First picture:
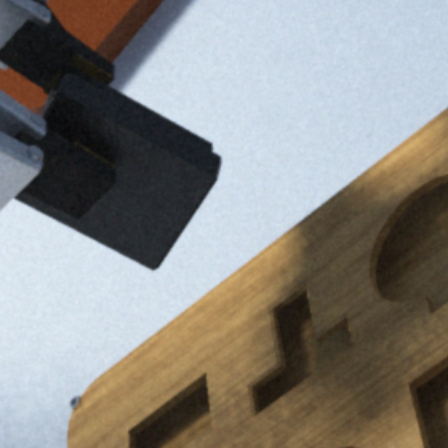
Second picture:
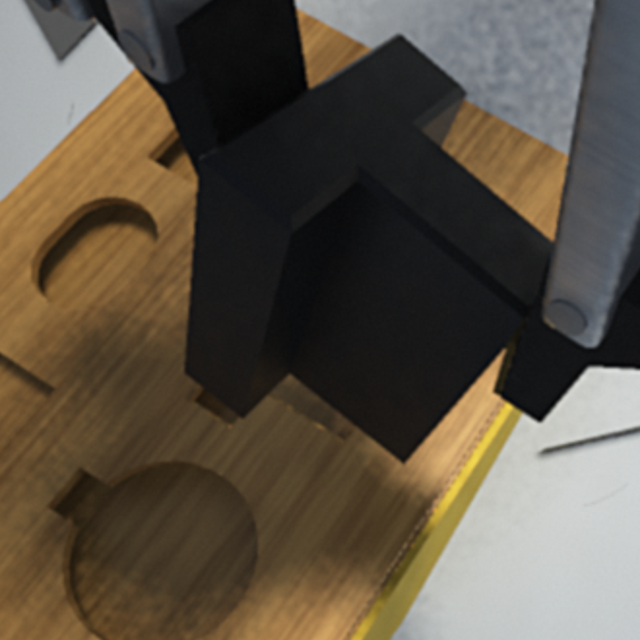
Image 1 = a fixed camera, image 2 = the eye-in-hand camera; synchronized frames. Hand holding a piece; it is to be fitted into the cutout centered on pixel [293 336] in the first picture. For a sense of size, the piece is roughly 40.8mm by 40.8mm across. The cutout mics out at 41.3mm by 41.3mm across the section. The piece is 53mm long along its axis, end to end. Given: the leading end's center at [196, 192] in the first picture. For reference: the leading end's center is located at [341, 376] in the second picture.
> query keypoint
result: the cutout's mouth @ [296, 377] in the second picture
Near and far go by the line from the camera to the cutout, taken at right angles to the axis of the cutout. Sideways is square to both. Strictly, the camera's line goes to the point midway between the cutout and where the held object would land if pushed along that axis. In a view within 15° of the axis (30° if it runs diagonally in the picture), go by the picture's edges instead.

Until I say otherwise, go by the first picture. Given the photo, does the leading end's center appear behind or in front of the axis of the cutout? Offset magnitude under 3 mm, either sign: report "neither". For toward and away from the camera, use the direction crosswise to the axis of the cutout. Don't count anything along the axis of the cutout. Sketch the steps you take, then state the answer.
The first picture: leading end at [196, 192], cutout at [293, 336]
The second picture: leading end at [341, 376], cutout at [296, 377]
Let g be the gap along the axis, d the offset away from the first picture's camera, and s the offset downward in the first picture
s ≈ -17.8 mm
In the first picture it looks 52.1 mm out along the axis: 0.83 g + 0.56 d + 0.01 s = 52.1
In the second picture it looks 7.8 mm across the axis (right is positive): 0.83 d + 0.56 s = 7.8
Solving: g = 48.5 mm, d = 21.4 mm
Answer: behind
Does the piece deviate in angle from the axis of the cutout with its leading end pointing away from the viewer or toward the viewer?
toward
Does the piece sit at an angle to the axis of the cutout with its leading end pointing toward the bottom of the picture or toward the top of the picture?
up
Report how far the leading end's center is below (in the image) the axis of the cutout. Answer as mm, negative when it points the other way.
-17.8
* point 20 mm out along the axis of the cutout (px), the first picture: [251, 305]
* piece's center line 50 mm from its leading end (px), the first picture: [53, 115]
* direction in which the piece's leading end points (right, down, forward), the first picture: [0.83, 0.45, 0.31]
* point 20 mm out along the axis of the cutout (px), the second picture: [280, 346]
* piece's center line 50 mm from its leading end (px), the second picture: [428, 202]
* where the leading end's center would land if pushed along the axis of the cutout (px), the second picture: [366, 446]
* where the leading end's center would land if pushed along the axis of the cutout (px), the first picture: [297, 271]
